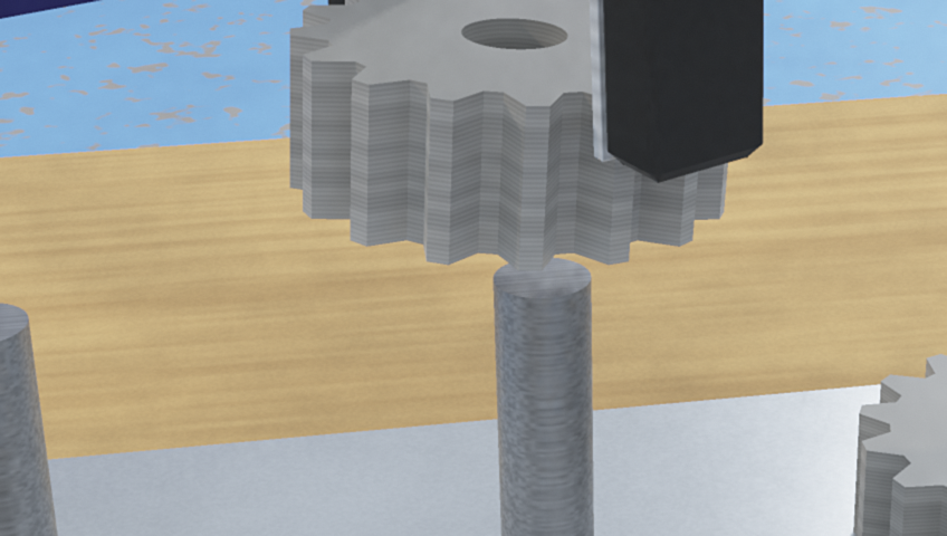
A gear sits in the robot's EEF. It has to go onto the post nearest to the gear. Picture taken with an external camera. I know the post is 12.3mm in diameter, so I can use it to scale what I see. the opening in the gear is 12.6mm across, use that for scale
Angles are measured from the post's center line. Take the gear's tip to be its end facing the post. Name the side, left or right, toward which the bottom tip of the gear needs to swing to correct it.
right

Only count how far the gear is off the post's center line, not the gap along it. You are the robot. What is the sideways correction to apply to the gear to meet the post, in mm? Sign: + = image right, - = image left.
+4 mm

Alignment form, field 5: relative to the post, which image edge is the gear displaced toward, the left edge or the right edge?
Left edge

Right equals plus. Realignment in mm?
4 mm

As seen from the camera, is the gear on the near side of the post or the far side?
near

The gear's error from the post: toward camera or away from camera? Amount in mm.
Toward camera, 2 mm.

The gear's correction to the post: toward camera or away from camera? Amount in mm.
Away from camera, 2 mm.
